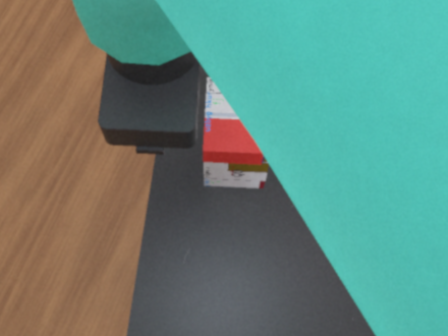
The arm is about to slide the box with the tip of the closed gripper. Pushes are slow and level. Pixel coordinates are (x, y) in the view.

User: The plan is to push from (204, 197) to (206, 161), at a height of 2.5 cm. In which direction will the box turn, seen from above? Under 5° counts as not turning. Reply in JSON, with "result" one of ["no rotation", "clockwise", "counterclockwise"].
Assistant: {"result": "clockwise"}
